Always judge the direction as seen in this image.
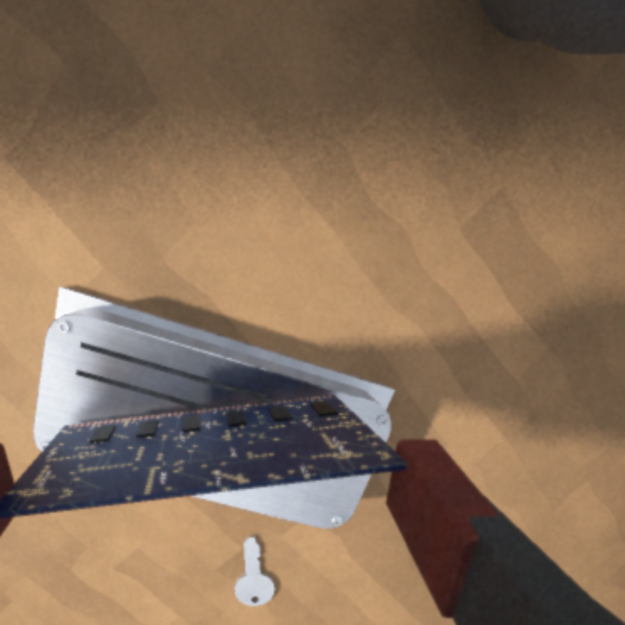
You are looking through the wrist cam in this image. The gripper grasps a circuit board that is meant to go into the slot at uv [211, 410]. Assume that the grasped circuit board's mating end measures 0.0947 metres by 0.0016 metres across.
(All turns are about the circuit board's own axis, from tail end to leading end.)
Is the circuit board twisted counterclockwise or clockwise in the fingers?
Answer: Counterclockwise
